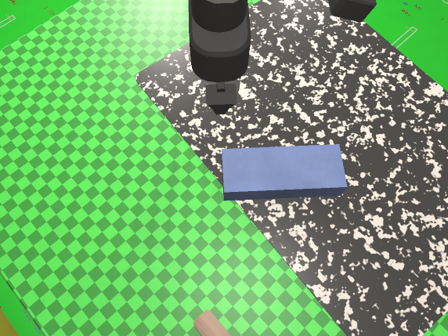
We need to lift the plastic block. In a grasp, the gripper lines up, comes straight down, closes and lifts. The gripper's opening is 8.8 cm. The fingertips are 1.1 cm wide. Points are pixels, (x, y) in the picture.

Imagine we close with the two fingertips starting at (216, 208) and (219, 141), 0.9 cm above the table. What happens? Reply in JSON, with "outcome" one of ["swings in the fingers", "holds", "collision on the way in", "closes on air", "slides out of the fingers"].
{"outcome": "slides out of the fingers"}
